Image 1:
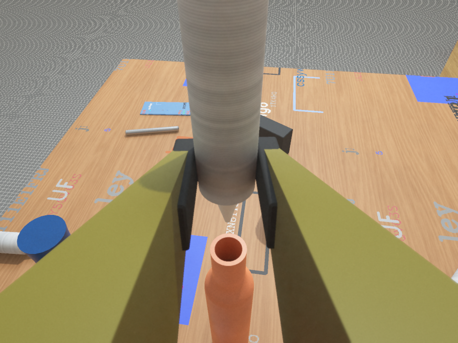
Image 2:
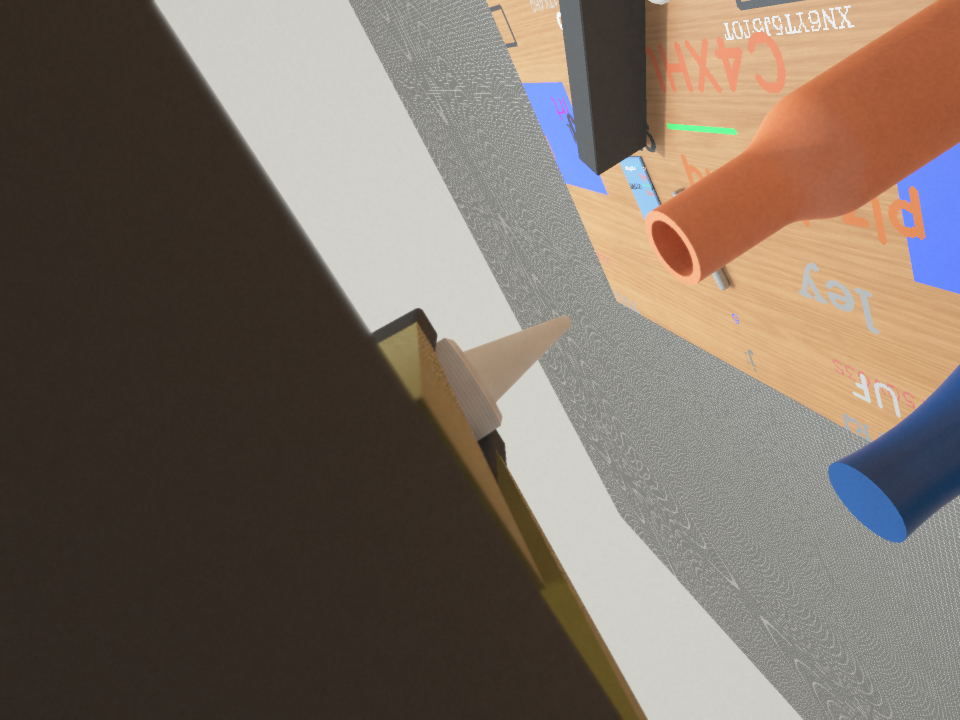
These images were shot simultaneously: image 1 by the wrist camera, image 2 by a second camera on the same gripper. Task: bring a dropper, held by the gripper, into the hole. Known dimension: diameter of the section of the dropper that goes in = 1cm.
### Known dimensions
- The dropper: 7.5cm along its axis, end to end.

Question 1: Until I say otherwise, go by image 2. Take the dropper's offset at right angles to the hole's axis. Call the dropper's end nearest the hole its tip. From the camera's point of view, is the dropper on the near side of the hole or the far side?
The near side.
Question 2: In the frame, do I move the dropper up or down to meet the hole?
up
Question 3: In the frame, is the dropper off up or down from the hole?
down
